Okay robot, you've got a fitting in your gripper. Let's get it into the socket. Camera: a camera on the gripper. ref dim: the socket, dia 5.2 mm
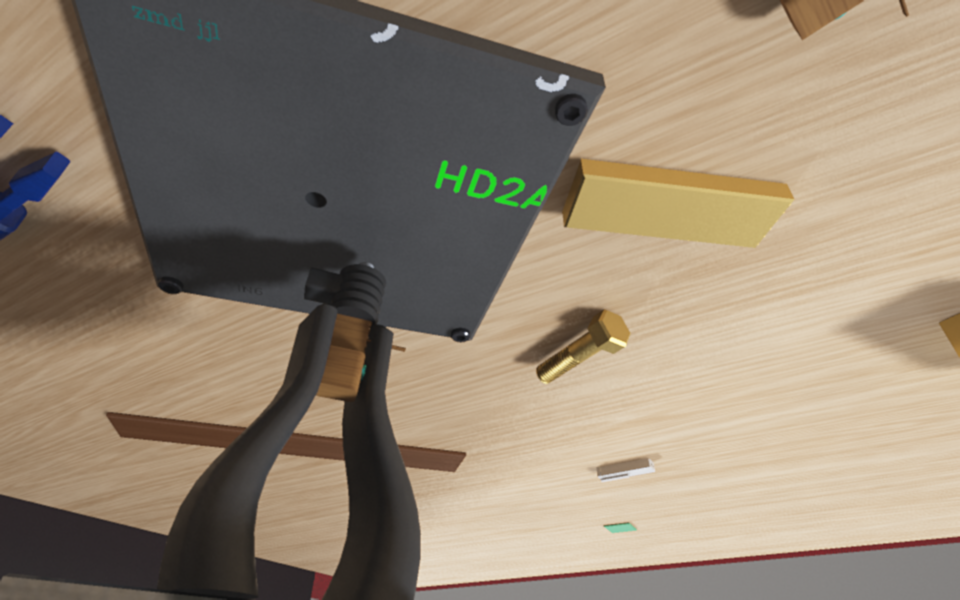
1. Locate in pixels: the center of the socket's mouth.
(315, 200)

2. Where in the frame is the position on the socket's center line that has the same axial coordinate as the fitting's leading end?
(312, 213)

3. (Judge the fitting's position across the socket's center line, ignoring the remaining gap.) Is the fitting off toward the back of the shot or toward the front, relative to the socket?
Toward the back

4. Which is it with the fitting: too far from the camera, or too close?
Too far from the camera, 15.5 mm.

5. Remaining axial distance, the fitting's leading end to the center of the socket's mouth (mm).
4.8 mm

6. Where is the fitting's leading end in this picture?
(365, 267)

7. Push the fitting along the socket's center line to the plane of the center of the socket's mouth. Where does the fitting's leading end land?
(368, 254)

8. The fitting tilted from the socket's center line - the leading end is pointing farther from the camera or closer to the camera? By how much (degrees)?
Farther, 1 deg

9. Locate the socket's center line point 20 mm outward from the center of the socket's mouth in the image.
(298, 260)

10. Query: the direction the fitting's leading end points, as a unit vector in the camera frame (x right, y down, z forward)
[0.05, -0.78, 0.63]

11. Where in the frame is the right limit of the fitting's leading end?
(374, 269)

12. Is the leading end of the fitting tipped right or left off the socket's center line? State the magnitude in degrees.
Right, 3 deg

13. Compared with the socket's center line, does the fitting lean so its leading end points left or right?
Right

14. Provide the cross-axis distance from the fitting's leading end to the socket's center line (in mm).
22.2 mm
